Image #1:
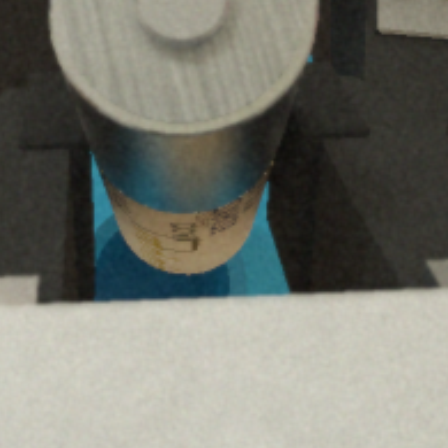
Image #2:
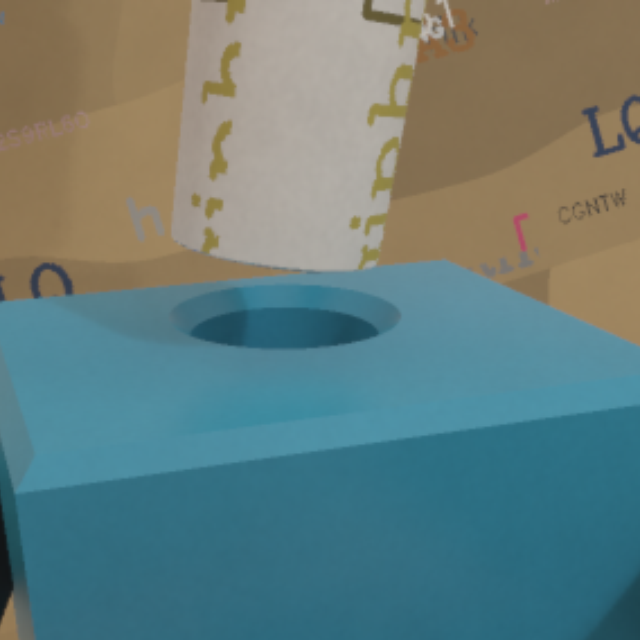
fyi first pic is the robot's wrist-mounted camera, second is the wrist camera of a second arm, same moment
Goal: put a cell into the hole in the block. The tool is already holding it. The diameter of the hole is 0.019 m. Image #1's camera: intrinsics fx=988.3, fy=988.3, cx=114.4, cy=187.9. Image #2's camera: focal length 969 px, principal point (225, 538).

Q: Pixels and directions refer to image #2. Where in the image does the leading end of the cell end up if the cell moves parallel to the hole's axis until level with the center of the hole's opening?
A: (273, 339)

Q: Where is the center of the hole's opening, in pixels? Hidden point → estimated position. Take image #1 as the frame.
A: (163, 279)

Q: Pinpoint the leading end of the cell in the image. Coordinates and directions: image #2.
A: (273, 250)

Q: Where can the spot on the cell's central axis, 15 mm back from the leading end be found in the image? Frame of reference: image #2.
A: (299, 62)

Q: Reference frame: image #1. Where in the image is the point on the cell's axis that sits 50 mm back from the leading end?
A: (183, 79)

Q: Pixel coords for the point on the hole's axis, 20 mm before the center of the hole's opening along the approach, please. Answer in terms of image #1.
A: (183, 251)

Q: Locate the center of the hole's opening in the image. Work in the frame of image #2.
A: (284, 313)

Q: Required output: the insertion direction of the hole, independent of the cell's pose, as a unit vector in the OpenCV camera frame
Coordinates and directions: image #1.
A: [-0.07, 0.25, 0.97]

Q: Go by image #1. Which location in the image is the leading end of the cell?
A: (185, 205)

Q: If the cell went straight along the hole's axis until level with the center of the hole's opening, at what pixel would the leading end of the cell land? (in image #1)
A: (177, 219)

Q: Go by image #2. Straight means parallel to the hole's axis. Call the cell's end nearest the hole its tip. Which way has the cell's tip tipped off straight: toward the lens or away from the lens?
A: Toward the lens, by 3°.

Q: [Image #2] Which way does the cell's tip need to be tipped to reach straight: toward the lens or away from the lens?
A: Away from the lens, by 3°.

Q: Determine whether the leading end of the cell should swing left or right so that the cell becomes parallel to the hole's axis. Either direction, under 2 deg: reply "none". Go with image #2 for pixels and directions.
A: Right

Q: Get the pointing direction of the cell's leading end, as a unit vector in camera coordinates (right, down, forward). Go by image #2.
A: [-0.12, 0.89, 0.45]

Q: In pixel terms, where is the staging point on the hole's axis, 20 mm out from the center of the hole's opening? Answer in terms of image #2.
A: (286, 93)

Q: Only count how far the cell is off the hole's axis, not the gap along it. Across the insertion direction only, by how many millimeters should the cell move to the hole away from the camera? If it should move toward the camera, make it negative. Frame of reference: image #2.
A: +8.7 mm

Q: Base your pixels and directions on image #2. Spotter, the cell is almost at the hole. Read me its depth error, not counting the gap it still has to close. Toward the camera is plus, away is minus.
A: +8.7 mm

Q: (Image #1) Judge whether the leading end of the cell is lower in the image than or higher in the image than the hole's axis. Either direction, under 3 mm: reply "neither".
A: Higher

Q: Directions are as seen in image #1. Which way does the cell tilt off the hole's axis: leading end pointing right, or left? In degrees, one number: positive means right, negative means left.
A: +8

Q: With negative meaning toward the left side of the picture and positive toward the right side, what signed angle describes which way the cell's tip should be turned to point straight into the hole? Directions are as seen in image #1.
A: -8°
